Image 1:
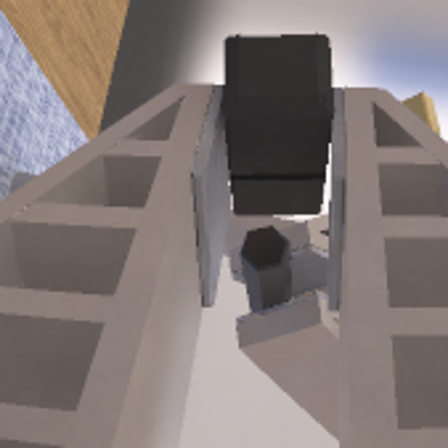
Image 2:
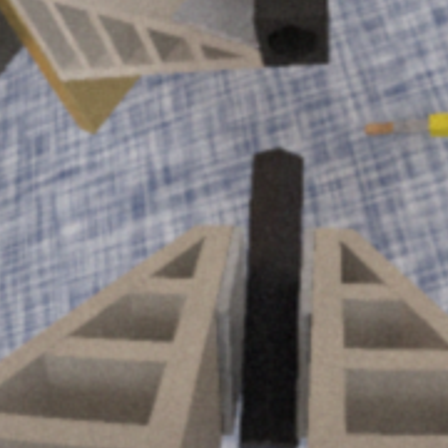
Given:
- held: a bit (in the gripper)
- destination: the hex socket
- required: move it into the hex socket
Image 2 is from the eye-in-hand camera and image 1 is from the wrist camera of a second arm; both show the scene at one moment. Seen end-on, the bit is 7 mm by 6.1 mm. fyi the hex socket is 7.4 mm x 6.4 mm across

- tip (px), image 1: [264, 247]
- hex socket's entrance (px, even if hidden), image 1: [276, 179]
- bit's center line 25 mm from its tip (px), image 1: [270, 301]
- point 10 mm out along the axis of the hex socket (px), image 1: [276, 213]
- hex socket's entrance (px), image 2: [292, 42]
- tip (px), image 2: [277, 160]
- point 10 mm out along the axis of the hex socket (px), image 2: [291, 103]
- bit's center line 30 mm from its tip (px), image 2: [269, 401]
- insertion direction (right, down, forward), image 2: [0.03, -0.89, 0.45]
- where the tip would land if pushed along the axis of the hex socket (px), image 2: [280, 50]
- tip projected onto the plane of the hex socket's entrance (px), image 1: [263, 193]
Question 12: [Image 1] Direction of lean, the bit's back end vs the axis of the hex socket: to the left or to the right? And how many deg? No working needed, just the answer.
right, 2 degrees
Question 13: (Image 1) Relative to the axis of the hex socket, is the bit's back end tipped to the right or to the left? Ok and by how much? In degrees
right, 2 degrees
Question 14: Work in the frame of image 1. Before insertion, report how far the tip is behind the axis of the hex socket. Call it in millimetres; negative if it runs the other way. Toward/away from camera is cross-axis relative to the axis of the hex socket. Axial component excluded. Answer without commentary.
-2
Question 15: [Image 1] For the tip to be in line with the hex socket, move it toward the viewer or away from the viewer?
away
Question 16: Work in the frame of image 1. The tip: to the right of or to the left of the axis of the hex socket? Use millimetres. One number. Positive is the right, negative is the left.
-2
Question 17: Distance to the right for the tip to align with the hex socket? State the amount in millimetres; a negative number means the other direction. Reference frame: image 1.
2
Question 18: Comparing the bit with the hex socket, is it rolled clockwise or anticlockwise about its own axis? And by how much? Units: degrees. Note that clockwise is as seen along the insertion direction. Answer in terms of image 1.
clockwise, 13 degrees
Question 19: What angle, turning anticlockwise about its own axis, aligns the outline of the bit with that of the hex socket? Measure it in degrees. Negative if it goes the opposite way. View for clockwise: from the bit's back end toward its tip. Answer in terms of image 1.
13
